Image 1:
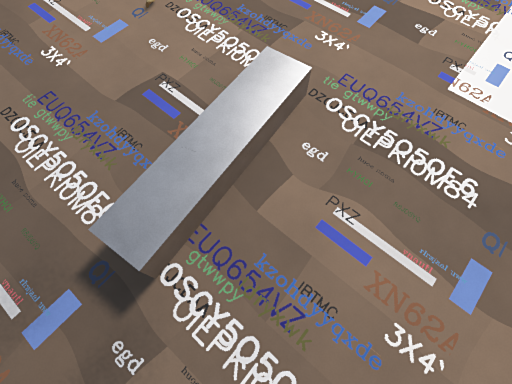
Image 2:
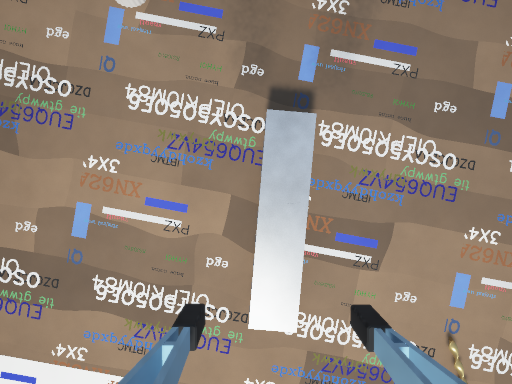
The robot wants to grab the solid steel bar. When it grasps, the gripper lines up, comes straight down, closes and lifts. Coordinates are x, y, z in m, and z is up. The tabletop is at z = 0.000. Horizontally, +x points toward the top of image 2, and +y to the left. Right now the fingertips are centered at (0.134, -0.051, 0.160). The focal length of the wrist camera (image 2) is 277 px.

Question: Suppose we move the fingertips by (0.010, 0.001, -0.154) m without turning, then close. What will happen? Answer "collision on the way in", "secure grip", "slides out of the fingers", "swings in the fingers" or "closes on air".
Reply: collision on the way in

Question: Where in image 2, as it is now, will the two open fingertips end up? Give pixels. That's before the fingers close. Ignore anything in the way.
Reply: (233, 229) and (295, 229)

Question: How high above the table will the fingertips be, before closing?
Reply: 0.006 m

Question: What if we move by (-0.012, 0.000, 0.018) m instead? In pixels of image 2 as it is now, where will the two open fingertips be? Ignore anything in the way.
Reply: (196, 370) and (366, 371)

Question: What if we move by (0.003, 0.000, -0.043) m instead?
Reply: (219, 273) and (325, 274)

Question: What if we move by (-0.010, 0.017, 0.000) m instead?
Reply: (166, 338) and (310, 339)

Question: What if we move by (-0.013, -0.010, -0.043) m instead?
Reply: (236, 302) and (341, 302)
